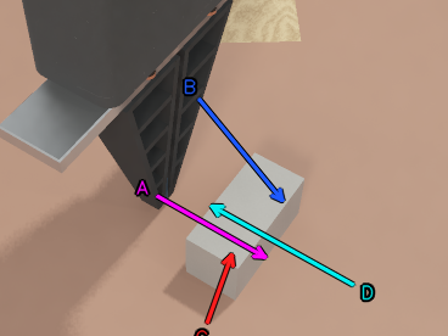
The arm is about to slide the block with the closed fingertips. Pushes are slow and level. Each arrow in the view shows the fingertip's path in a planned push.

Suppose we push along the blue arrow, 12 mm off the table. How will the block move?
It slides, and turns clockwise by about 40° (seen from above).
